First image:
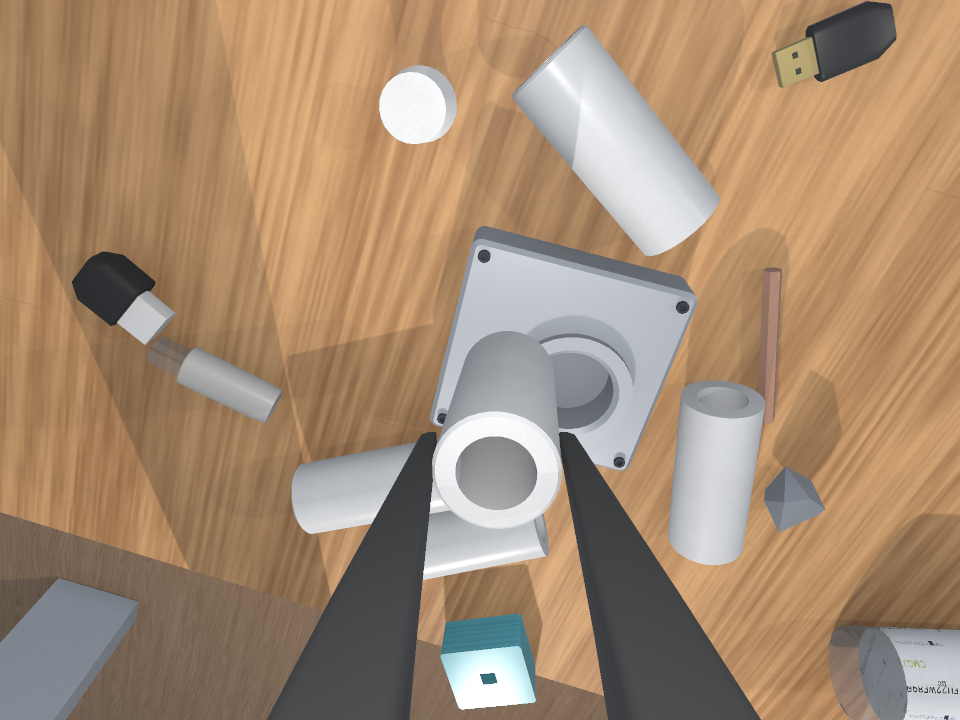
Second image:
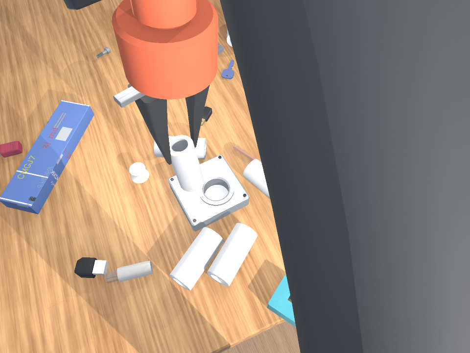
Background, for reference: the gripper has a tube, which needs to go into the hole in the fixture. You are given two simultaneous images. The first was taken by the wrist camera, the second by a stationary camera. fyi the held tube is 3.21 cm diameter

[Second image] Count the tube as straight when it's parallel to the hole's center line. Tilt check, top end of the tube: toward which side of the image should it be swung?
Right

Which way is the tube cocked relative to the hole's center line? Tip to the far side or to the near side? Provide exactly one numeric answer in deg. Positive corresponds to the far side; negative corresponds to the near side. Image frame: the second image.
-6

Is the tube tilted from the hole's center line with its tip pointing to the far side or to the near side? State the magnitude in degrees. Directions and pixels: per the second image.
near side, 6 degrees

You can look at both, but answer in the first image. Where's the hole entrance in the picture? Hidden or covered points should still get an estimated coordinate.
(570,394)

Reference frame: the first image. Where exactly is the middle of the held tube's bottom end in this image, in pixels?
(507,374)

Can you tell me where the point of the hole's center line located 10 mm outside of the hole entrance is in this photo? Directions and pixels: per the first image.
(571,406)

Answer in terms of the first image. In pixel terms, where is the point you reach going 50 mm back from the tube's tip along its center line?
(500,434)

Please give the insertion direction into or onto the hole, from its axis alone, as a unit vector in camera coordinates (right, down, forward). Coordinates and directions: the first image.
[0.07, -0.43, 0.90]

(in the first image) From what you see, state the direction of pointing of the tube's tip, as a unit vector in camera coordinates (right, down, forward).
[0.08, -0.31, 0.95]

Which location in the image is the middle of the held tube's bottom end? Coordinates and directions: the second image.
(191,181)

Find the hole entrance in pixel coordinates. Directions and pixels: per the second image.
(216,188)

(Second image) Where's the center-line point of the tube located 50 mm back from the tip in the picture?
(183,157)

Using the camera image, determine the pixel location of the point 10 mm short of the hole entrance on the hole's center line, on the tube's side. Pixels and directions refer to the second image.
(215,185)

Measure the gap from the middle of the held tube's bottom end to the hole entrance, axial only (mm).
23.3 mm

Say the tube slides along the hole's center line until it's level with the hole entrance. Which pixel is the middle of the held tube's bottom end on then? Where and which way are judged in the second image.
(193,190)

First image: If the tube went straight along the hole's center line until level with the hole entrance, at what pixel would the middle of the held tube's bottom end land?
(509,347)
